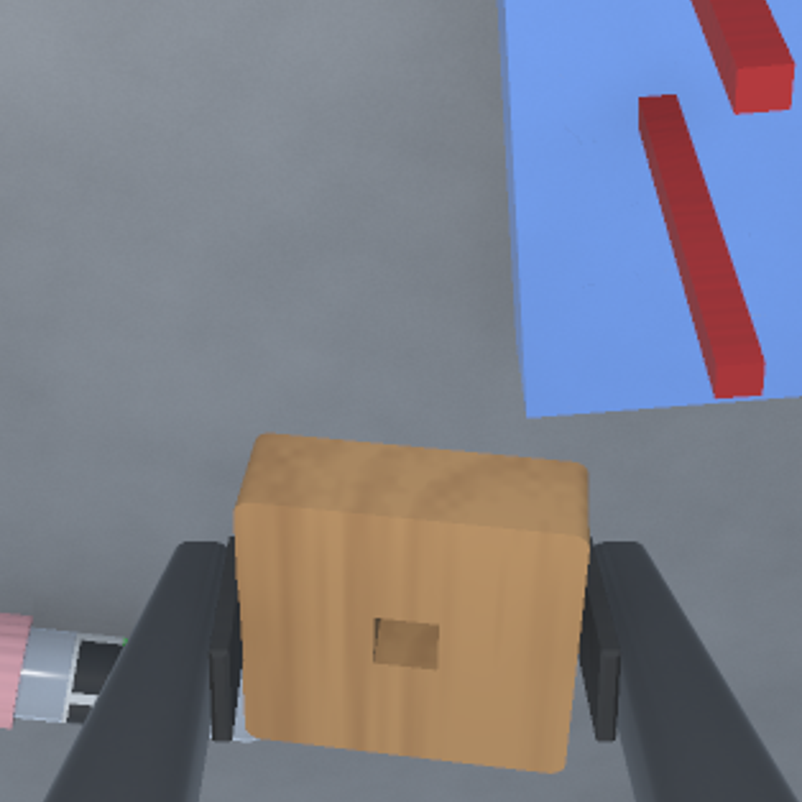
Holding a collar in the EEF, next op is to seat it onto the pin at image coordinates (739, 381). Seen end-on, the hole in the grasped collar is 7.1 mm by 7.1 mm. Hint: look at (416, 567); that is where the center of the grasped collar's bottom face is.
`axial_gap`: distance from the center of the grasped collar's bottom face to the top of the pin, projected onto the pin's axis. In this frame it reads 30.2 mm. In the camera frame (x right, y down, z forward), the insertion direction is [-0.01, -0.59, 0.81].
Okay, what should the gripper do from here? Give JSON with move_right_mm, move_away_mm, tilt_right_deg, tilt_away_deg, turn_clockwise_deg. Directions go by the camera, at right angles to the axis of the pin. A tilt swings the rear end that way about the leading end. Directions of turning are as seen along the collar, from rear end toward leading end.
{"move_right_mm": 43.8, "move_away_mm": 11.2, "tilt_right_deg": 6, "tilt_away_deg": 10, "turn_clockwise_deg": -6}
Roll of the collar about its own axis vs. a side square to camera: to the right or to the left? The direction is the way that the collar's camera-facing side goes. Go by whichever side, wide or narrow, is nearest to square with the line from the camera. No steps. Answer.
Left
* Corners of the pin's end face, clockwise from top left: (717, 366), (765, 362), (762, 395), (714, 399)
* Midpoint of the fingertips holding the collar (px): (409, 575)
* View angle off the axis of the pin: 49.3°
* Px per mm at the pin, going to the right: 7.5
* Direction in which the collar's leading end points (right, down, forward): [0.13, -0.47, 0.87]
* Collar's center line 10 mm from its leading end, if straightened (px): (419, 644)
